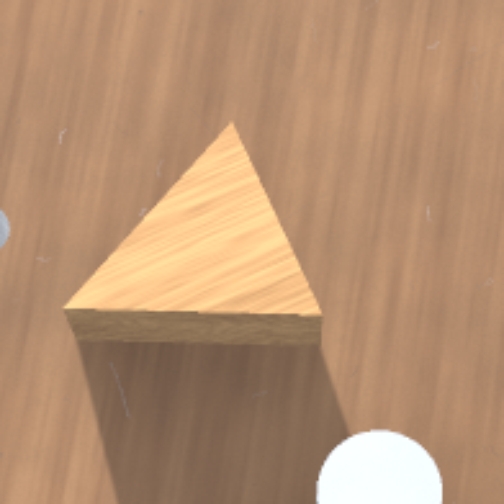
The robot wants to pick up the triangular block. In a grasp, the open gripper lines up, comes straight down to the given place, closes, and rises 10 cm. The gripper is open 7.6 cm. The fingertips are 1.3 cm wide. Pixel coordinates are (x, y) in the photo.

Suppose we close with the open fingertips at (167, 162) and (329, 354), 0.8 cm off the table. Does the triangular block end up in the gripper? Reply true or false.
true
